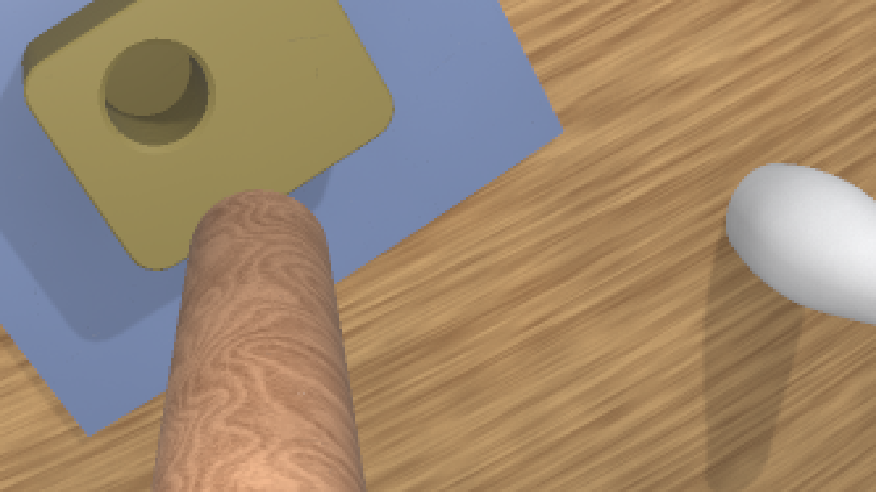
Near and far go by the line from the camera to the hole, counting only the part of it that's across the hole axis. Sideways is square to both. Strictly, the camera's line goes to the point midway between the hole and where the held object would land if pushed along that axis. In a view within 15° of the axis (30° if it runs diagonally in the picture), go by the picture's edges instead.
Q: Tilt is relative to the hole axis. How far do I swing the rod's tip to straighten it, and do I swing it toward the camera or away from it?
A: 7°, toward the camera
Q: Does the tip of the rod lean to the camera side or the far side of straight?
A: It leans to the far side, by 7°.
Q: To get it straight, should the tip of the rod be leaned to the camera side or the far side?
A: Lean it 7° to the camera side.
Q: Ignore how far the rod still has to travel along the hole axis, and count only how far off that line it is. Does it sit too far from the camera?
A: Yes.
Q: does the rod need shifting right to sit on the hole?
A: no
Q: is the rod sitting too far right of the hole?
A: yes
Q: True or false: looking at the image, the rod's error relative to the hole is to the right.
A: True
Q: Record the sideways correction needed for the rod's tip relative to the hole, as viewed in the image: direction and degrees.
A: Left, 10°
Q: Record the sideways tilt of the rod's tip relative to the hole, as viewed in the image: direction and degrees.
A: Right, 10°
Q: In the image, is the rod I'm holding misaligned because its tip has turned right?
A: Yes
